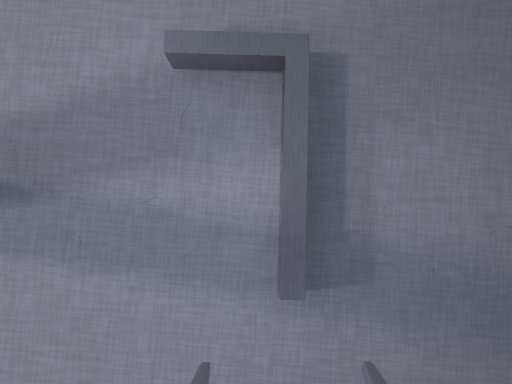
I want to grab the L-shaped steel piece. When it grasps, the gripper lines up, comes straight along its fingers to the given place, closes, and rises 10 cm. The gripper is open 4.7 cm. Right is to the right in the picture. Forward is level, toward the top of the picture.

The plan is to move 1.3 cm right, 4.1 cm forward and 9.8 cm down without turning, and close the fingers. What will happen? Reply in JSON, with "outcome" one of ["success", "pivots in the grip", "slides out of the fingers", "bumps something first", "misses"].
{"outcome": "pivots in the grip"}

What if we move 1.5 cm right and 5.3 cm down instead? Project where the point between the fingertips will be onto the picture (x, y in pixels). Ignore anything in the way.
[308, 314]

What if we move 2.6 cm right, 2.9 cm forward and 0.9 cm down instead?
[361, 266]
